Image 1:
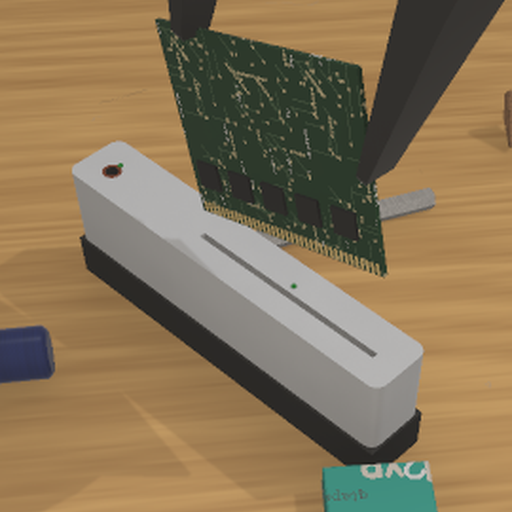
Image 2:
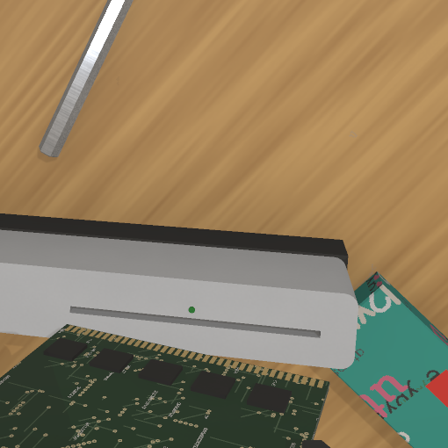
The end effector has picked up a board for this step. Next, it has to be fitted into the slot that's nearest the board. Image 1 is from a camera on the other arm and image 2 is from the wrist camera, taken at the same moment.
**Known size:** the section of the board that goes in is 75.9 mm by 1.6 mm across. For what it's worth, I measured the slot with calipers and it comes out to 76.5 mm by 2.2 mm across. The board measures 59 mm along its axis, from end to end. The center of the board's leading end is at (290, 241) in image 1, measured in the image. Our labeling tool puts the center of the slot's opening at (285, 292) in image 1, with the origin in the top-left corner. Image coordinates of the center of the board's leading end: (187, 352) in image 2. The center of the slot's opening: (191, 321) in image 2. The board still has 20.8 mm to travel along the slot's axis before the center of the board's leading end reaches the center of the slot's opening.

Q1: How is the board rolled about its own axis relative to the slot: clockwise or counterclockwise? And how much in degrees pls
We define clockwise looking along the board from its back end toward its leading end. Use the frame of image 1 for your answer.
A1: Counterclockwise, 1°

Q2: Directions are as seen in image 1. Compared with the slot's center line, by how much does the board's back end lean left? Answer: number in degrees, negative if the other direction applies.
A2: 10

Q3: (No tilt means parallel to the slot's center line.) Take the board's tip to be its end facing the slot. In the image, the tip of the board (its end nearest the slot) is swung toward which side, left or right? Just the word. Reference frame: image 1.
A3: right

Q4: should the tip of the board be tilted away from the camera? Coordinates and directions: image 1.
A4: yes

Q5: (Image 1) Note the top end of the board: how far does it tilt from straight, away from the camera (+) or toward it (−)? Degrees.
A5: 11°
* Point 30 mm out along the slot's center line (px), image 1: (284, 217)
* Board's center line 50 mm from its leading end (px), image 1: (257, 75)
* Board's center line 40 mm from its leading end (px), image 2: (122, 436)
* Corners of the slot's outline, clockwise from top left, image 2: (73, 306), (317, 330), (316, 337), (73, 313)
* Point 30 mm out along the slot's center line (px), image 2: (179, 375)
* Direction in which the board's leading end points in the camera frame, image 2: [0.40, -0.12, 0.91]
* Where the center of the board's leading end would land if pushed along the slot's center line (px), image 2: (195, 317)
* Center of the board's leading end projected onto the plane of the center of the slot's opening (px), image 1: (290, 292)
